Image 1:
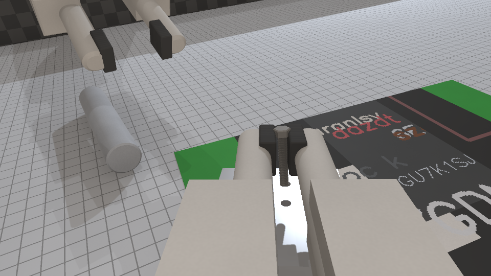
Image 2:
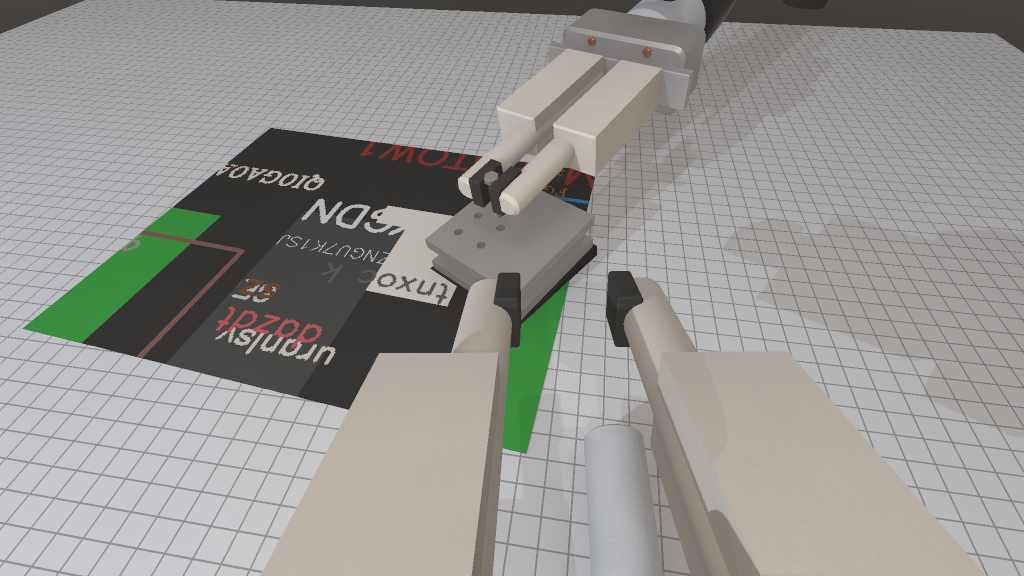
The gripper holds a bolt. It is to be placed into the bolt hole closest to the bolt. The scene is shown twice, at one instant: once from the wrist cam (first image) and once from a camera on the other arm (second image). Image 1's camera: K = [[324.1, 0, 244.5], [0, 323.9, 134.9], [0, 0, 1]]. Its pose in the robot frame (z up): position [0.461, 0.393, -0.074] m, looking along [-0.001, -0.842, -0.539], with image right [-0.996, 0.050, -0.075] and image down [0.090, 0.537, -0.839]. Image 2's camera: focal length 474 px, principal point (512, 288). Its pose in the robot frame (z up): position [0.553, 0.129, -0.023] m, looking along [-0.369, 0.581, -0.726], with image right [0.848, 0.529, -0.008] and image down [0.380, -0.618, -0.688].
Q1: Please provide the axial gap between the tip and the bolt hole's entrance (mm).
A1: 9.5
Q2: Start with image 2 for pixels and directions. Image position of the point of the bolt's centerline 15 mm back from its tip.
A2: (494, 194)
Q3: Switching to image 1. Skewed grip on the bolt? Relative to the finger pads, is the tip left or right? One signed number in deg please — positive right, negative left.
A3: 3
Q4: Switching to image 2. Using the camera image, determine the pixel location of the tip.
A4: (498, 215)
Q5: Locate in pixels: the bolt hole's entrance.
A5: (500, 228)
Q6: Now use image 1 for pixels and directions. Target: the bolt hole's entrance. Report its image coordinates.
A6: (285, 203)
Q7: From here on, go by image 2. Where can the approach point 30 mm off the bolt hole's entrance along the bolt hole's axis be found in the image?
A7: (494, 182)
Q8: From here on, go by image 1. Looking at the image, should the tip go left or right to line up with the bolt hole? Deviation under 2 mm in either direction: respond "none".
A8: none
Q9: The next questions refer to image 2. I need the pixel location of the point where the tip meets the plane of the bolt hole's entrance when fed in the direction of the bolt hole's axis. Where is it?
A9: (500, 229)
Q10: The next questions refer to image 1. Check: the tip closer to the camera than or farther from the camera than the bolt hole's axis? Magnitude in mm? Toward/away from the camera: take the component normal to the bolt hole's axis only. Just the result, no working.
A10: 0.7 mm farther
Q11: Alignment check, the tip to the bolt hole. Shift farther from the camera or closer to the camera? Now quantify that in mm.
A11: 0.7 mm closer
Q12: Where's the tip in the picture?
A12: (284, 184)
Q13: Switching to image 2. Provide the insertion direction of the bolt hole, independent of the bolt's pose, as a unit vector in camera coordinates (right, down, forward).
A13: [0.08, 0.62, 0.78]
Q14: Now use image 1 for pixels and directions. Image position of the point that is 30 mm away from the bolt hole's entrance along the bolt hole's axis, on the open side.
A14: (285, 144)
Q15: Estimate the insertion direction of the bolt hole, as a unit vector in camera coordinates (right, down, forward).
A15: [0.06, 0.90, 0.44]
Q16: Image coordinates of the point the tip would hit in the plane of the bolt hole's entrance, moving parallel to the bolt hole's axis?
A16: (284, 202)
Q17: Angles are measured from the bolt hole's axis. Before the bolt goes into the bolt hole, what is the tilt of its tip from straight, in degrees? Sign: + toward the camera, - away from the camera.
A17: +4°
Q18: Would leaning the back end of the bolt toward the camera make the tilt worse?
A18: No
